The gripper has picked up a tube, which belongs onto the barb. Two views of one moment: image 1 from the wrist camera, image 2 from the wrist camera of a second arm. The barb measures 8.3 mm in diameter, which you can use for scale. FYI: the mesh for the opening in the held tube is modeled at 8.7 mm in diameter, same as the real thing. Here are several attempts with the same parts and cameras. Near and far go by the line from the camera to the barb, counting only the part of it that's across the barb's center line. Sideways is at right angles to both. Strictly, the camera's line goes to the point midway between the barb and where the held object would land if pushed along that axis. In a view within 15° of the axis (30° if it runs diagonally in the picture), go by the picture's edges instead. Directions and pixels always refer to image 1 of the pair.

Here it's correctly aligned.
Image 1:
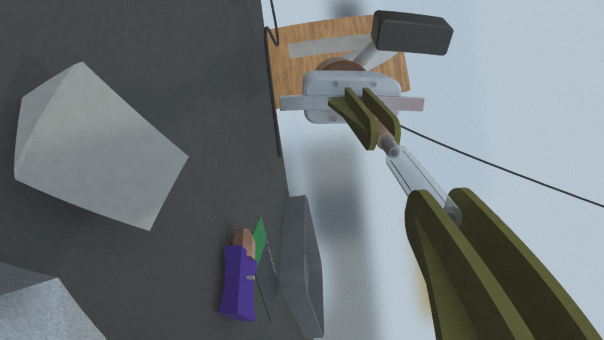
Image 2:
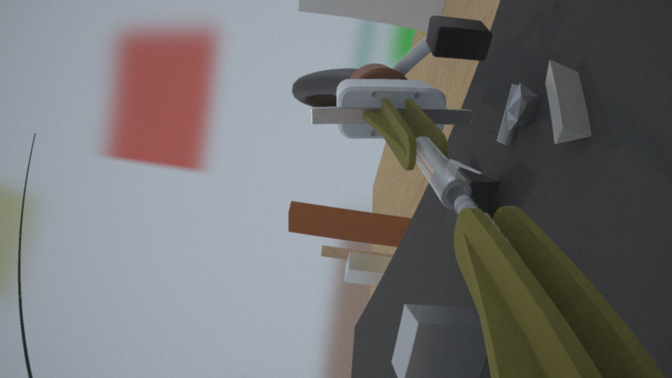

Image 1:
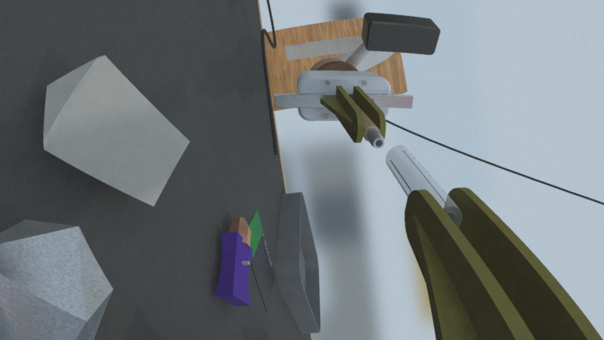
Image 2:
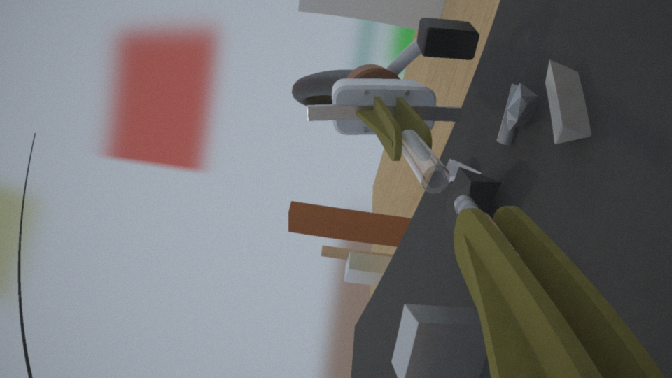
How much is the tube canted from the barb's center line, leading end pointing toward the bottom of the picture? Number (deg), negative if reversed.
-1

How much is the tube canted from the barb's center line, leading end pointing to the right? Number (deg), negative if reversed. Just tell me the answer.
0

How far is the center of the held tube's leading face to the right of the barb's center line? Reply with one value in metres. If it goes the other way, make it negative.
0.0046

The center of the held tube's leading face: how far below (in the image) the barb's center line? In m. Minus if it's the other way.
-0.0002
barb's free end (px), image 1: (378, 143)
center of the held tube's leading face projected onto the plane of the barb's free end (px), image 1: (386, 143)

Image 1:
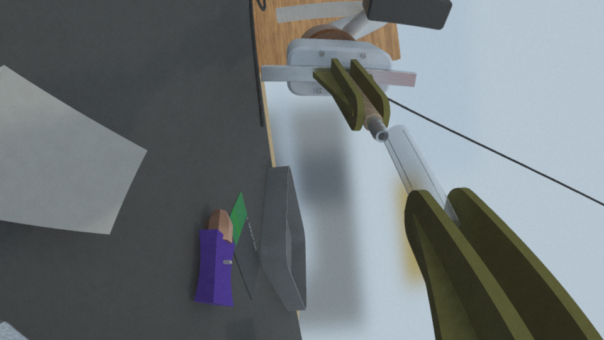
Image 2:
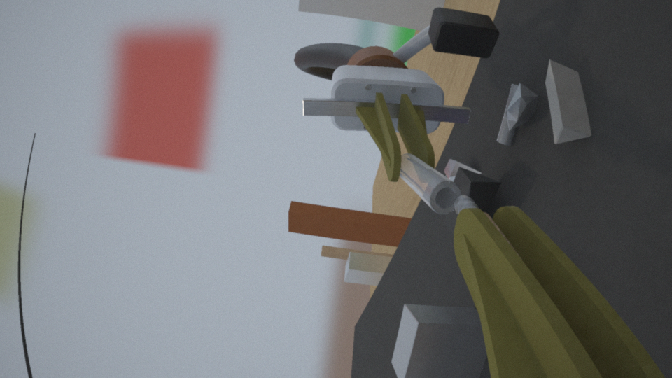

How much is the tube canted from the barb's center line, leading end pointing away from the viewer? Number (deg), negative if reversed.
-10

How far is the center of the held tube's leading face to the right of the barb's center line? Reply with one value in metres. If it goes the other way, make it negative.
0.0059
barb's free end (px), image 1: (382, 136)
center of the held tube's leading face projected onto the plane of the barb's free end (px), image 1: (395, 134)

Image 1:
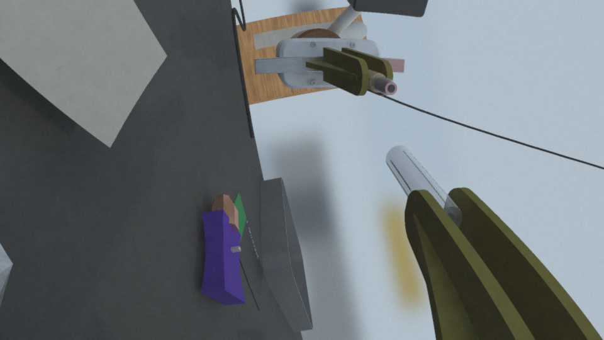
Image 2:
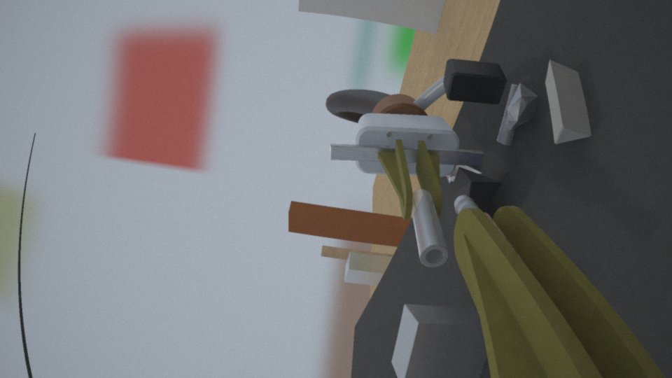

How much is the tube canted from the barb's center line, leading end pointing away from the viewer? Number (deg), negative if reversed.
6

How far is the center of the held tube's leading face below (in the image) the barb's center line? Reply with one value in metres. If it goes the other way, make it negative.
0.0264

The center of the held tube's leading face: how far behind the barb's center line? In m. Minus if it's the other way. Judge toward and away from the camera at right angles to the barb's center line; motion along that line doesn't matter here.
0.0208
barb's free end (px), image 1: (391, 88)
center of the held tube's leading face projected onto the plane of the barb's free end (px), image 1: (391, 151)

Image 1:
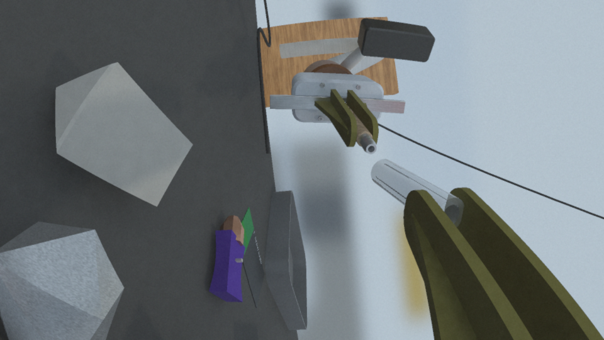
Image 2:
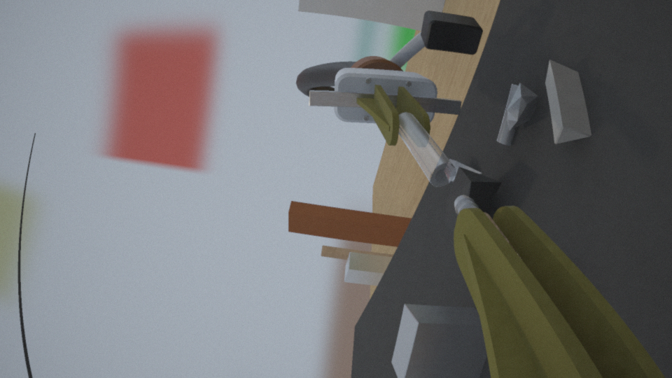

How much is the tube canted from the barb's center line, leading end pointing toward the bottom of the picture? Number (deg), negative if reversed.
11

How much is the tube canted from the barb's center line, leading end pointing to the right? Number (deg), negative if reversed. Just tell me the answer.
-8

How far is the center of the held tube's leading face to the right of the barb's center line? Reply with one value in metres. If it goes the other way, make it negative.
-0.0013

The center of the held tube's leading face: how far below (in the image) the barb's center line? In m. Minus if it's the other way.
0.0011
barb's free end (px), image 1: (371, 149)
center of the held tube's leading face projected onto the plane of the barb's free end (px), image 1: (369, 150)
